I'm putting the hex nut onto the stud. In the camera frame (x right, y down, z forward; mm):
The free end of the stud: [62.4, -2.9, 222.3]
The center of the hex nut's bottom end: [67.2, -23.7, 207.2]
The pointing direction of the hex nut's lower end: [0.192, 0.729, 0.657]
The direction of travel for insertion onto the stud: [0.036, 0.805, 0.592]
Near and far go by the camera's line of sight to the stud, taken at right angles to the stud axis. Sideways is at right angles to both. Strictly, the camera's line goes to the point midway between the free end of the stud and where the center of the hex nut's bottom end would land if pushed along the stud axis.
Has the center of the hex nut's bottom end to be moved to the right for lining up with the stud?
No
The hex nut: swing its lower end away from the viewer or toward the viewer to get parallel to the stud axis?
Toward
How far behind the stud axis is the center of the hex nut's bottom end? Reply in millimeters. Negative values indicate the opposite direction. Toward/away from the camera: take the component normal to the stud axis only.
1.9
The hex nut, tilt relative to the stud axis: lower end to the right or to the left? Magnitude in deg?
Right, 7 degrees
